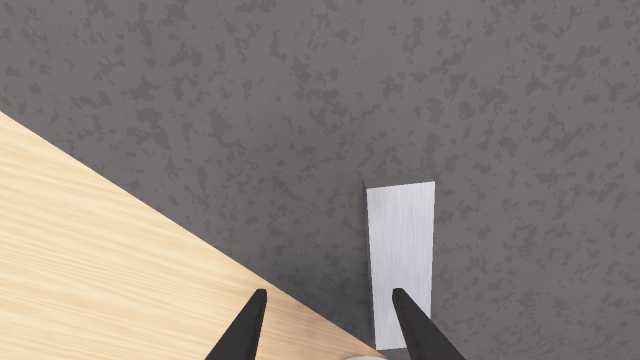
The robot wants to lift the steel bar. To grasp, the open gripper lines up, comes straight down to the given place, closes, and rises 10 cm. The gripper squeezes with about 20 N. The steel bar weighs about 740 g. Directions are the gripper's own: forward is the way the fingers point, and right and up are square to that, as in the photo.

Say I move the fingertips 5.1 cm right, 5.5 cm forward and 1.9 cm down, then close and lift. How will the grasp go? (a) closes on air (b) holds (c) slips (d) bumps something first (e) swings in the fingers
b

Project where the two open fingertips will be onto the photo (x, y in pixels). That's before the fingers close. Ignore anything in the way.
(353, 258) and (442, 257)

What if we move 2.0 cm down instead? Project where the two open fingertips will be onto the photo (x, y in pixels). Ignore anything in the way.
(269, 324) and (388, 323)

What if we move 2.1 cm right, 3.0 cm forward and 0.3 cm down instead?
(309, 262) and (413, 262)

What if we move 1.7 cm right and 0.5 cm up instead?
(300, 285) and (427, 284)

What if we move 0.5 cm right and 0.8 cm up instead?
(276, 282) and (404, 281)

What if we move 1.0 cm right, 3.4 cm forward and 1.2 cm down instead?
(292, 270) and (392, 269)

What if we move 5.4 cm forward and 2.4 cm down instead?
(281, 264) and (370, 264)

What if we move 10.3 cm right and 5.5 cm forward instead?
(429, 234) and (519, 234)

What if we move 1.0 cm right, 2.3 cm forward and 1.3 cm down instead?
(290, 283) and (396, 283)
